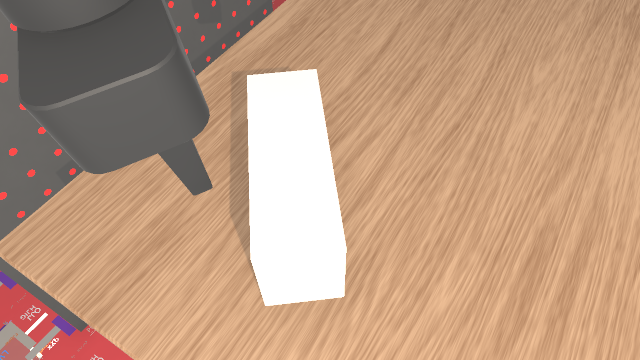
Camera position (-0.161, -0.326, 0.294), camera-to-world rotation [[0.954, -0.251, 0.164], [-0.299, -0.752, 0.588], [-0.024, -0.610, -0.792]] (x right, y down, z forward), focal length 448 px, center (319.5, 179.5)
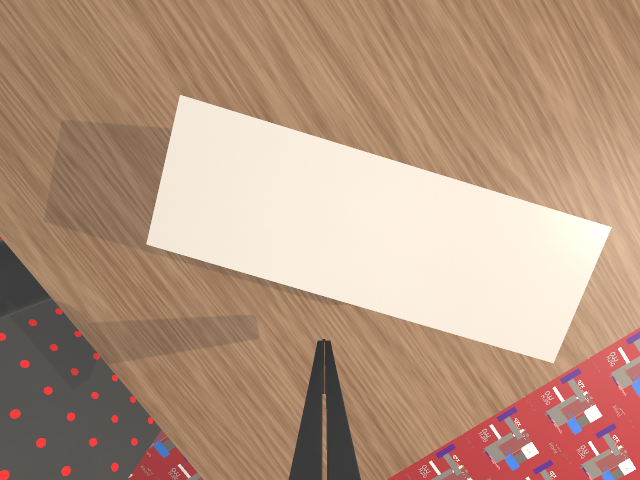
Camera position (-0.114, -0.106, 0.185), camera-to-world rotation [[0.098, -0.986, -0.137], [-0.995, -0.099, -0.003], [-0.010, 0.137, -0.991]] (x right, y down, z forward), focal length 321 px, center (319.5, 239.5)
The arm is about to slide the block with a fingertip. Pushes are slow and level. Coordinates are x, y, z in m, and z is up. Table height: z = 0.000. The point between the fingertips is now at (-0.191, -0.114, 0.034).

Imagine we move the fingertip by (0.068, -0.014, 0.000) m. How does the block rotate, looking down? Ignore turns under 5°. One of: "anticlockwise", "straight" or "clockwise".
straight

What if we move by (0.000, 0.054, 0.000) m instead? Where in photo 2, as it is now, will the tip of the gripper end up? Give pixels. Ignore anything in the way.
(217, 341)

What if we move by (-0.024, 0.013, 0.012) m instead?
(291, 409)
